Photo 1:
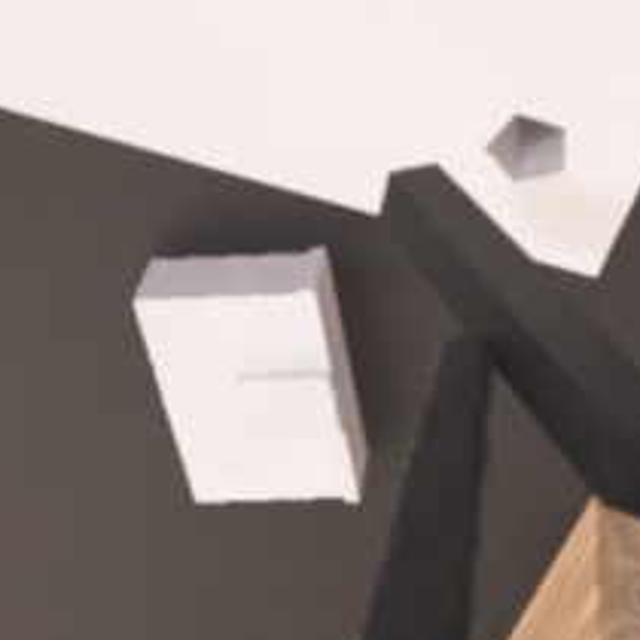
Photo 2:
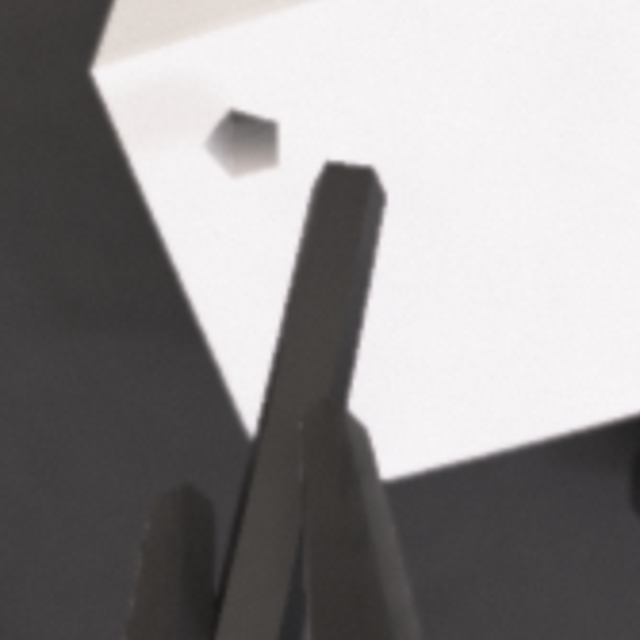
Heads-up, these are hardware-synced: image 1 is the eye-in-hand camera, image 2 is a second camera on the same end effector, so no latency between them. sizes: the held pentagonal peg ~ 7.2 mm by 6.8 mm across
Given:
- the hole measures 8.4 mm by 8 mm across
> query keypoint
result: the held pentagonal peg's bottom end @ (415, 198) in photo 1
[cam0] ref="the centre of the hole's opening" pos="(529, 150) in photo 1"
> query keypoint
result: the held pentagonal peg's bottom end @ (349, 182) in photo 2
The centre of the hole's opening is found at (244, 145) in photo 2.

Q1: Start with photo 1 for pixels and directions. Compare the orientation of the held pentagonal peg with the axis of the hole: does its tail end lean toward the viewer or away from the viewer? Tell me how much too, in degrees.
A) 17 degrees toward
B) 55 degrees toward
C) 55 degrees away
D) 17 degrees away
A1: A

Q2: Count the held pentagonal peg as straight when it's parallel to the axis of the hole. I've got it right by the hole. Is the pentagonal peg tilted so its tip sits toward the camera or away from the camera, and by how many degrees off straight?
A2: Tip away from the camera, 17°

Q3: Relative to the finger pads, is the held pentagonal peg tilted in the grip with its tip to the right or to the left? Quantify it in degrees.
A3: 25 degrees left

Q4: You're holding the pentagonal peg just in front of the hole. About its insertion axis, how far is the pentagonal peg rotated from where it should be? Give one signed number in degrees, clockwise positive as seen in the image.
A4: -18°

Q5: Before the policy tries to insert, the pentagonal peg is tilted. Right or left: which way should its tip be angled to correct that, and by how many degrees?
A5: Right, 23 degrees

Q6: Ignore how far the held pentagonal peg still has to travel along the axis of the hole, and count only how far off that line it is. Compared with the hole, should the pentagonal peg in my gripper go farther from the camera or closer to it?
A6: It should go farther from the camera.

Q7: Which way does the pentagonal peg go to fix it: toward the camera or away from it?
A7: Away from the camera, 2.6 mm.
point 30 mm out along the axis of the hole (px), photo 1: (516, 364)
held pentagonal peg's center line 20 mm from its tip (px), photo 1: (500, 294)
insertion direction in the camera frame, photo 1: [0.00, -0.54, 0.84]
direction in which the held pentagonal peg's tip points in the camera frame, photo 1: [-0.43, -0.31, 0.85]
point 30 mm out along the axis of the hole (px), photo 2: (240, 312)
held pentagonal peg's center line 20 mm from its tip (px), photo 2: (309, 374)
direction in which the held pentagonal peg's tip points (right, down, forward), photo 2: [0.21, -0.83, 0.52]
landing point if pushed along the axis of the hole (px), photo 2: (340, 120)
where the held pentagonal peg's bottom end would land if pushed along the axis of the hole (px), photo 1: (430, 116)

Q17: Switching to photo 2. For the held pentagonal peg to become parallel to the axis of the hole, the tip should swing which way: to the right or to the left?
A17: left

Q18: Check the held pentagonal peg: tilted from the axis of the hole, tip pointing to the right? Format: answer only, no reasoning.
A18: yes

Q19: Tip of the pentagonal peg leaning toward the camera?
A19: Yes
